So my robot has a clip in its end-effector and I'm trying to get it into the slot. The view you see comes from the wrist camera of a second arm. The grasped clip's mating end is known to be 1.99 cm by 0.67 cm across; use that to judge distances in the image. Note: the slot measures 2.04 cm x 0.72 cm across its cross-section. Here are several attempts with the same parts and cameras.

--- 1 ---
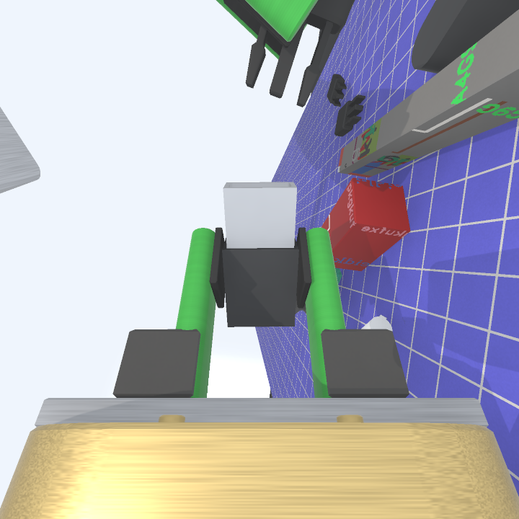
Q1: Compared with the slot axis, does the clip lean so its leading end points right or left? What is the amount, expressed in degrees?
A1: 19 deg left
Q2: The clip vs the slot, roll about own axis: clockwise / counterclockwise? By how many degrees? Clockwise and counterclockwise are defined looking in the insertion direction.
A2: 2 deg clockwise
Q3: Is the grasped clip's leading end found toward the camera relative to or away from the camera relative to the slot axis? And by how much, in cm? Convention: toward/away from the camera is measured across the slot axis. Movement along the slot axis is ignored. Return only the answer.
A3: 0.09 cm away
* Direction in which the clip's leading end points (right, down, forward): [-0.31, 0.86, 0.40]

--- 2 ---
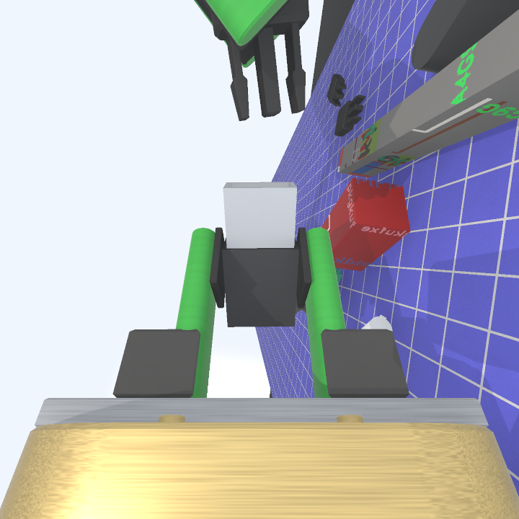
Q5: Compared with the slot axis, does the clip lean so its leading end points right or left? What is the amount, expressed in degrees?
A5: 8 deg right
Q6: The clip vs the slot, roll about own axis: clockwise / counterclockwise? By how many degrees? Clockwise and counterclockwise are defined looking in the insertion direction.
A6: 12 deg counterclockwise
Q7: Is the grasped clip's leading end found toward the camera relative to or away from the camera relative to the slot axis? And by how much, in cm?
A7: 0.53 cm toward
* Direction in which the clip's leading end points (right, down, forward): [0.14, 0.92, 0.37]

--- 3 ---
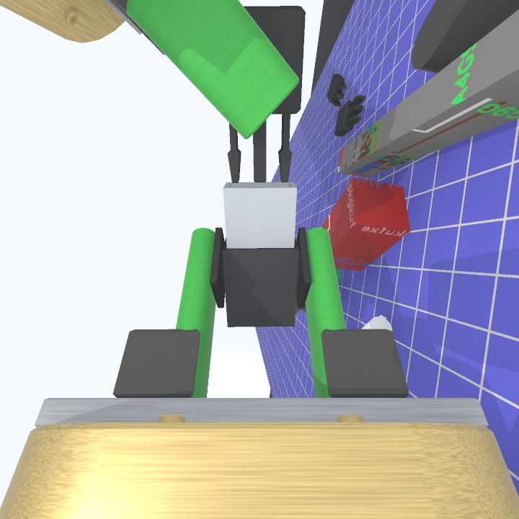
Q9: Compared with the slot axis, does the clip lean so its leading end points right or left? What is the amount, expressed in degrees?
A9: 0 deg
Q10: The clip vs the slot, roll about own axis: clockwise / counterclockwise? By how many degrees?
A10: 0 deg
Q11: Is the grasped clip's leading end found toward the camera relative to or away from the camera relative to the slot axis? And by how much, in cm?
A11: 0.00 cm
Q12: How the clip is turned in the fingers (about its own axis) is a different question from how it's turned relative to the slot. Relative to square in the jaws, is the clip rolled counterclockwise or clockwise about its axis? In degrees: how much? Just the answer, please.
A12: 4 deg clockwise
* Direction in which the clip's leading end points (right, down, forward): [0.01, 0.90, 0.43]

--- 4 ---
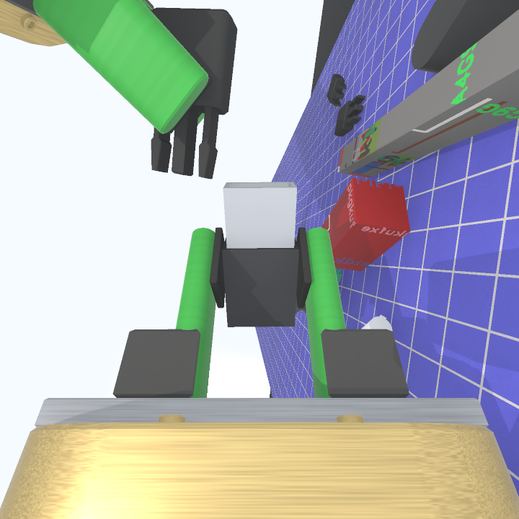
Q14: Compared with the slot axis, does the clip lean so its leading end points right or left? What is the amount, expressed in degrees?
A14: 10 deg left
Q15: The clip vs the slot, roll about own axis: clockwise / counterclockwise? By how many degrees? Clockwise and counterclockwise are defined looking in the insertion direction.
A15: 14 deg clockwise
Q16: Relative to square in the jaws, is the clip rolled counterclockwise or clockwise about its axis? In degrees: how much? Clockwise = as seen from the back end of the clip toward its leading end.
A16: 13 deg clockwise
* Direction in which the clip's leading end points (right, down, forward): [-0.14, 0.96, 0.22]

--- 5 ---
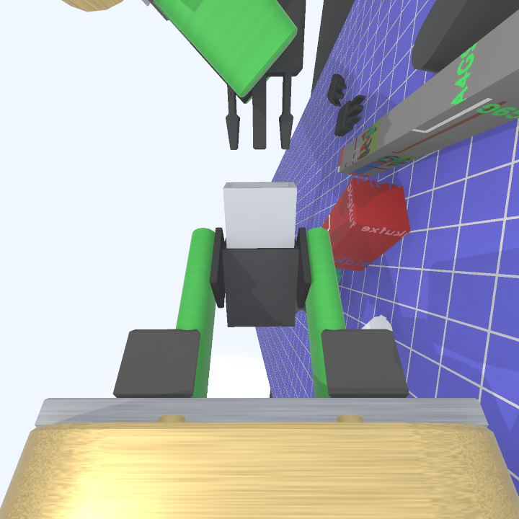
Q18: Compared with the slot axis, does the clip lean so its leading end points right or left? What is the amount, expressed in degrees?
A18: 0 deg
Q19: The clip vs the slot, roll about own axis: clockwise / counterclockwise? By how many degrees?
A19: 0 deg
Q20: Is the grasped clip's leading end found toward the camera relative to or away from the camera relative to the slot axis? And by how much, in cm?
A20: 0.00 cm
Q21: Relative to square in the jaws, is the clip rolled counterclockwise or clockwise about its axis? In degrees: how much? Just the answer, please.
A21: 0 deg
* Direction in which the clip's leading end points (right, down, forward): [0.01, 0.90, 0.43]

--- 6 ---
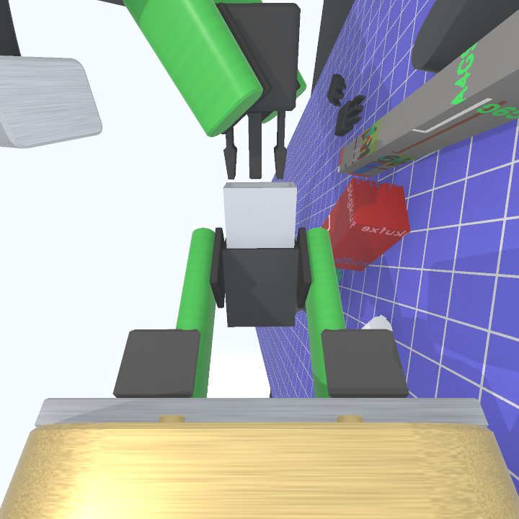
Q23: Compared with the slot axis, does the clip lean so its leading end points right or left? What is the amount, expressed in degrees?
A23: 0 deg
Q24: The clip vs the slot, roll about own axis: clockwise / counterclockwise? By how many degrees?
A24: 0 deg
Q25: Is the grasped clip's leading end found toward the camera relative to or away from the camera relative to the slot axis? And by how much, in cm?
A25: 0.22 cm away
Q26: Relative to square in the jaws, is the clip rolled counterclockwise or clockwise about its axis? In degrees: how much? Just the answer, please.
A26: 29 deg counterclockwise
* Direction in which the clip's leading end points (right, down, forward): [0.01, 0.88, 0.47]
